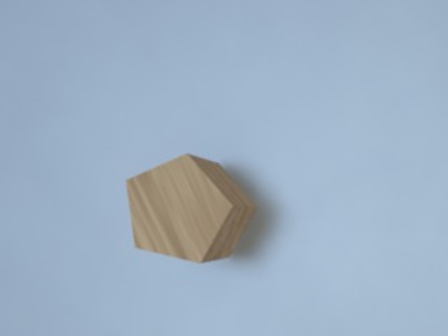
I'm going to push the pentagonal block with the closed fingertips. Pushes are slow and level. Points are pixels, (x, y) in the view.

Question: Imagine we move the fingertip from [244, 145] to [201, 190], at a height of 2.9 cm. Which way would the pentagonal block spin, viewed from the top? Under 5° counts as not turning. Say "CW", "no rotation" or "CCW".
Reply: no rotation
